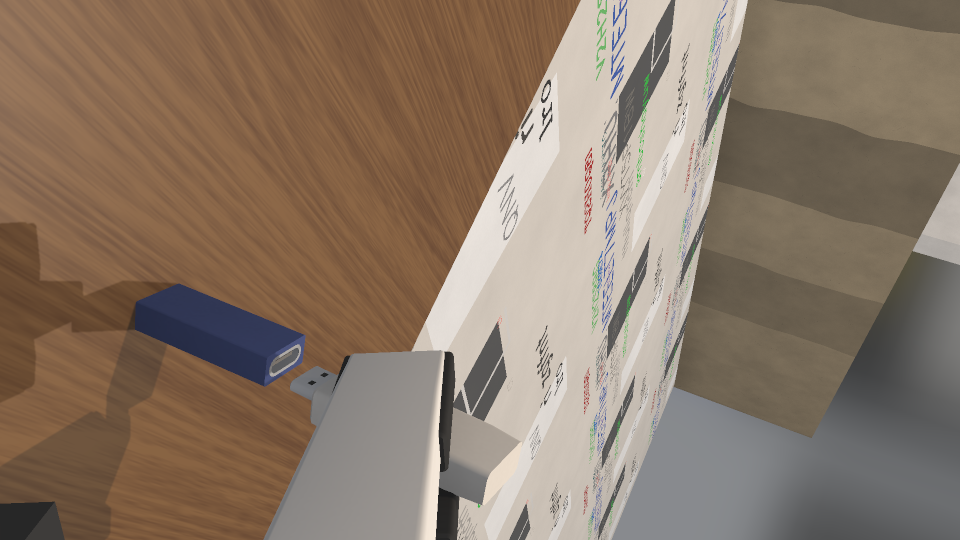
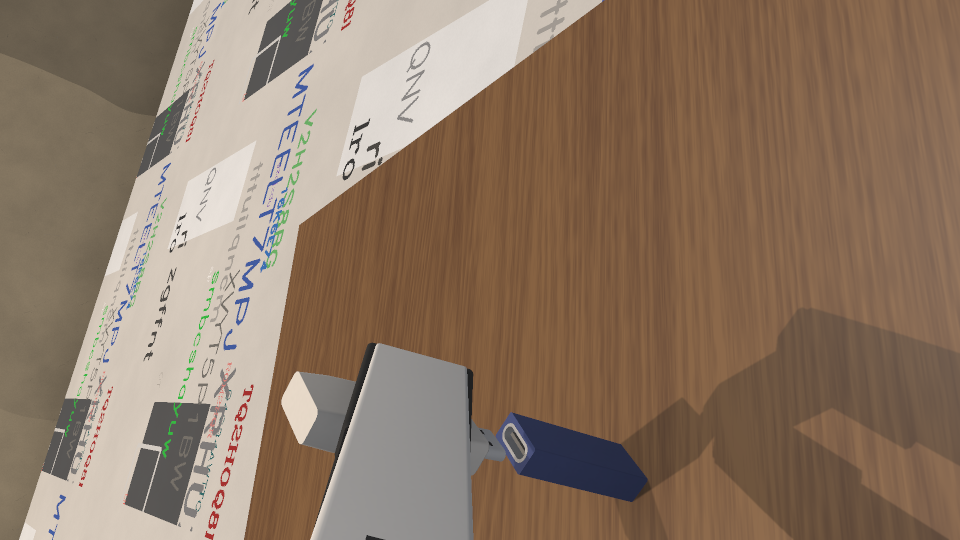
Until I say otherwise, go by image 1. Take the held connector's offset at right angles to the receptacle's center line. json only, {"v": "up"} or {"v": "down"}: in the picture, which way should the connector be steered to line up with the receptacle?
{"v": "up"}

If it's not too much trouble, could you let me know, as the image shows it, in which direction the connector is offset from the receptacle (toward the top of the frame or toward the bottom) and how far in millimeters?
Toward the bottom of the frame, 1.7 mm

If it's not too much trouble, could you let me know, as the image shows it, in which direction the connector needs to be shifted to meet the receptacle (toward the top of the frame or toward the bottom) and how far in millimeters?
Toward the top of the frame, 1.7 mm

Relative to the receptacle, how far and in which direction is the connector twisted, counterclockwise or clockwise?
It's twisted 2.1° counterclockwise.

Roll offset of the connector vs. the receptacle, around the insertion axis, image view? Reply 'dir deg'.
ccw 2.1

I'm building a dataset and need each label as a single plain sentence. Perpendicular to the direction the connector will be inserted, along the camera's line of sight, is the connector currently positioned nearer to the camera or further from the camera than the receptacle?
It is positioned nearer to the camera.

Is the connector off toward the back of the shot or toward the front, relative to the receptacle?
Toward the front

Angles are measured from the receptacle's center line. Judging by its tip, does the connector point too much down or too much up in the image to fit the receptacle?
up

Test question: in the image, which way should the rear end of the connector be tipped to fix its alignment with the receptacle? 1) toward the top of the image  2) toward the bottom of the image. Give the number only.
1

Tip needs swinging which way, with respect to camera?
Toward the camera.

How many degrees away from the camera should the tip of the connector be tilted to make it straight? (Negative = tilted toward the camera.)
-3.9°
